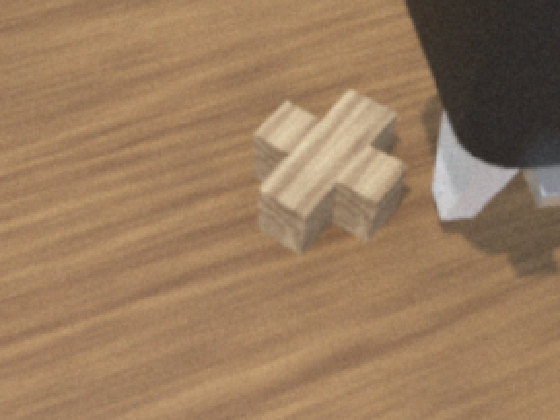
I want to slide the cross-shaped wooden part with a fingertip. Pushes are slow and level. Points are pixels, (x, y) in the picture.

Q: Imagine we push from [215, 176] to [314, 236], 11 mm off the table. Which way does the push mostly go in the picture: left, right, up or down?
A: right

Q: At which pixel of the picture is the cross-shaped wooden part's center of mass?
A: [326, 171]

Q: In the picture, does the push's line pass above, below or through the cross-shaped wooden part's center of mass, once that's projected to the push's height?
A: Below it

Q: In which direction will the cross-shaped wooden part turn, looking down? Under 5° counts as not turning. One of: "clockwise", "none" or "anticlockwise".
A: anticlockwise
